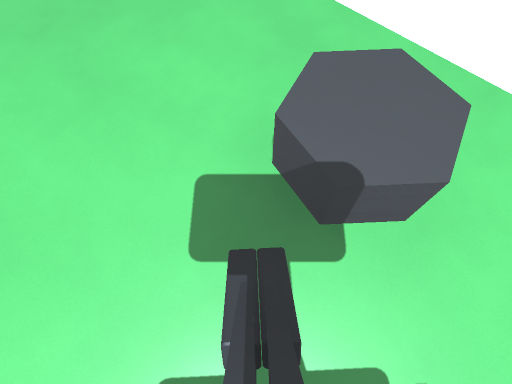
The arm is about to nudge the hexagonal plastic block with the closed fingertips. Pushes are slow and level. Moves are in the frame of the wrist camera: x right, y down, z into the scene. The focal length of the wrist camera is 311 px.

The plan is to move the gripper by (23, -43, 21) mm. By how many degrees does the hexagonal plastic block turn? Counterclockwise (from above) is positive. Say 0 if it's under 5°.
-14

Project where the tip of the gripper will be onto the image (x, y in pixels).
(310, 149)

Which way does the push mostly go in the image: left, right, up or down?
up

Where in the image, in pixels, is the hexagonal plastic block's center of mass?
(360, 137)

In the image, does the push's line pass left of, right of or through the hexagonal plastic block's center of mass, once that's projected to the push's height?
Left of it
